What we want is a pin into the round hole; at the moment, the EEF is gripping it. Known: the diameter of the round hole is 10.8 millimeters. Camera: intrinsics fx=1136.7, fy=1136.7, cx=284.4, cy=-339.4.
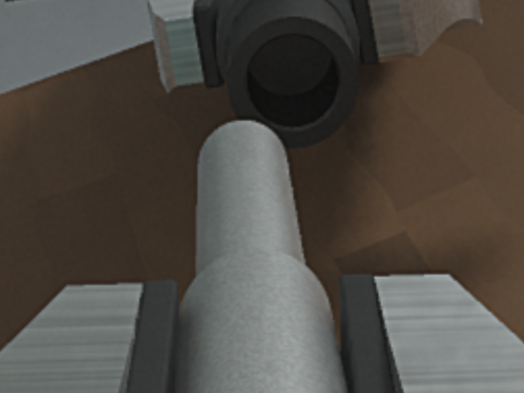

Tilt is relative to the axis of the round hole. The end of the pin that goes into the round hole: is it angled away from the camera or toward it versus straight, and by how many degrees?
Away from the camera, 2°

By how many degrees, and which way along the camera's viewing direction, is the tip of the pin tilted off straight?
2° away from the camera

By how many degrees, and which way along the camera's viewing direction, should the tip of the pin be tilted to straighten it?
2° toward the camera

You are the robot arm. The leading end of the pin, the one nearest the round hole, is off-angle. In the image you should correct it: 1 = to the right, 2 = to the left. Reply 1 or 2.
1

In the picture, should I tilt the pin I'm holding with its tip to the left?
No

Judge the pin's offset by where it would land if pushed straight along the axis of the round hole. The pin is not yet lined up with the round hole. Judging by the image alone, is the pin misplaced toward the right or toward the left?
Toward the left

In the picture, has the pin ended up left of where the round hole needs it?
Yes

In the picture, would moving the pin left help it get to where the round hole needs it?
No
